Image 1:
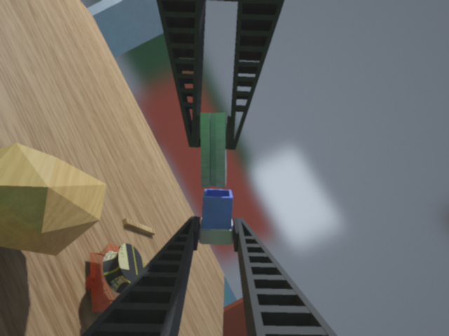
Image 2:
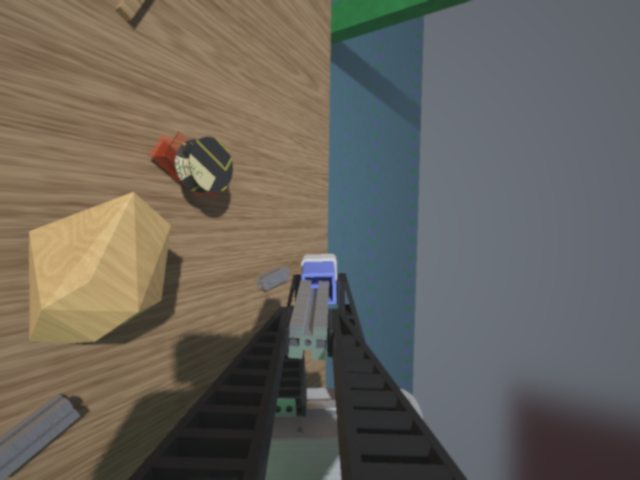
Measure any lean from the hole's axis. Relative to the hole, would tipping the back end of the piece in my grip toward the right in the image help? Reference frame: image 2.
Yes

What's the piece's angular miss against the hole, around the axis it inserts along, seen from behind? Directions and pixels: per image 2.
5 degrees clockwise

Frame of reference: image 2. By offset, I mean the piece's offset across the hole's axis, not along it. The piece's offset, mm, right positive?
-2.5 mm
